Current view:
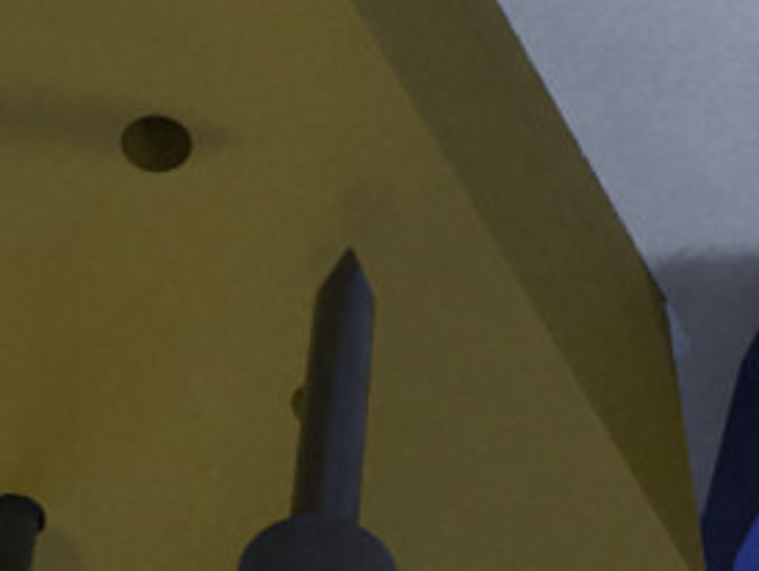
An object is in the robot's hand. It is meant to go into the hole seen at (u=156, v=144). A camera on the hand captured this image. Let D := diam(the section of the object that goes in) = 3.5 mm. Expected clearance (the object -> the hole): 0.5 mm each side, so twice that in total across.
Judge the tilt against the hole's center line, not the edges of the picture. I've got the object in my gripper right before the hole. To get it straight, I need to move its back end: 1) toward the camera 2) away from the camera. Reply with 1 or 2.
2
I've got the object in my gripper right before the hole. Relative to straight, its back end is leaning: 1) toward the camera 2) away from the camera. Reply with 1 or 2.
1
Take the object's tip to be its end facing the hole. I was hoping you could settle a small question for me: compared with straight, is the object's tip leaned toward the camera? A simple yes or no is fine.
No
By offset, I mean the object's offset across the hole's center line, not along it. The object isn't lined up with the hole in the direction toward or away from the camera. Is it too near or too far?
Too near
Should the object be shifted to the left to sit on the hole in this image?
Yes
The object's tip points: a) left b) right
b
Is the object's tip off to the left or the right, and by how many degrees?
The right, 3°
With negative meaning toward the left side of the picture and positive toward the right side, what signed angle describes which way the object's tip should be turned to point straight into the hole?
-3°
